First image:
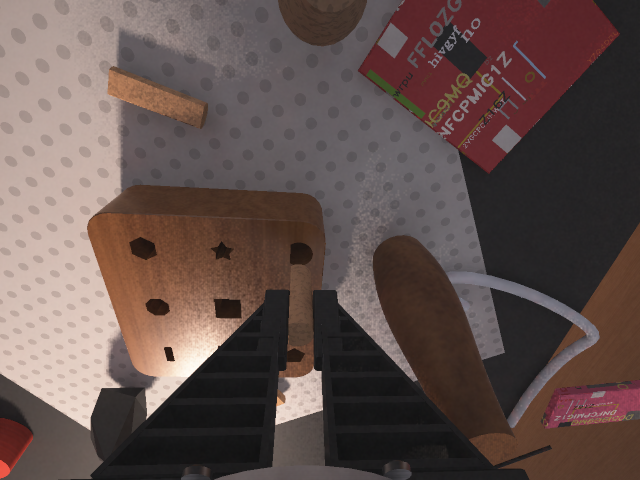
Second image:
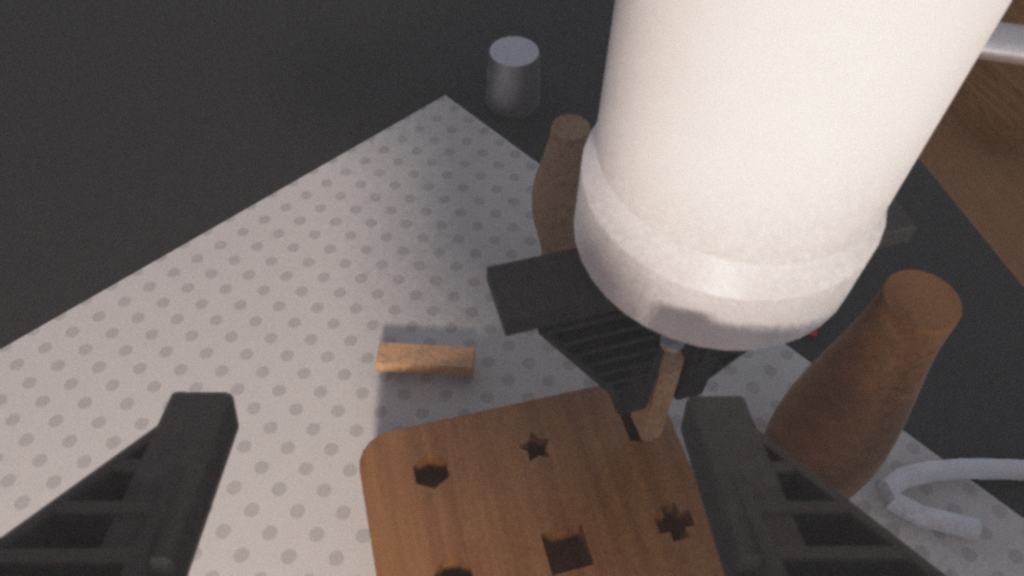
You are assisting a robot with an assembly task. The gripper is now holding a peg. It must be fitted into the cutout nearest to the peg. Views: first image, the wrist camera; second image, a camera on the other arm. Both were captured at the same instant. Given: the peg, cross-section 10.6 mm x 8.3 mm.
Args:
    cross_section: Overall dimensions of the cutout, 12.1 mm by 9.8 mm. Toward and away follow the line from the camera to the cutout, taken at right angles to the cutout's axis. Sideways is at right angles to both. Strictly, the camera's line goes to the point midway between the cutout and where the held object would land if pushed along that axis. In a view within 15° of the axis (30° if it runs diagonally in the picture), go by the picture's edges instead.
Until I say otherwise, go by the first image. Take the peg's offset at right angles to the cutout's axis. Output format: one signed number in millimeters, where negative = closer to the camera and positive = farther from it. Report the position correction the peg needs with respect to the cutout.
-4.9

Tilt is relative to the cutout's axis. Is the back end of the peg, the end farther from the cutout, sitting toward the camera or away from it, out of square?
Toward the camera

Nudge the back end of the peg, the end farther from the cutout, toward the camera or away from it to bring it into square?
Away from it
